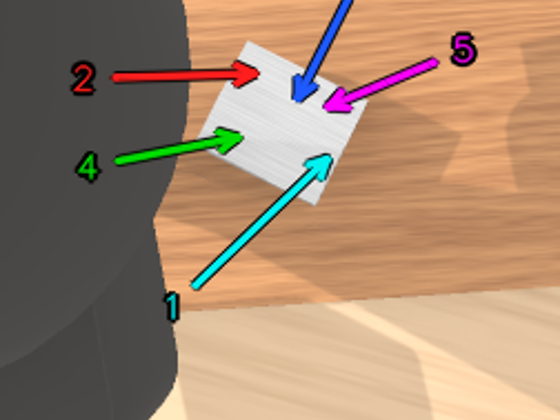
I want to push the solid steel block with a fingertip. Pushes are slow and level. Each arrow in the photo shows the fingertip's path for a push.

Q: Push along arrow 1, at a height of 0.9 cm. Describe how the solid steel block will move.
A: It slides, and turns counterclockwise by about 45° (seen from above).
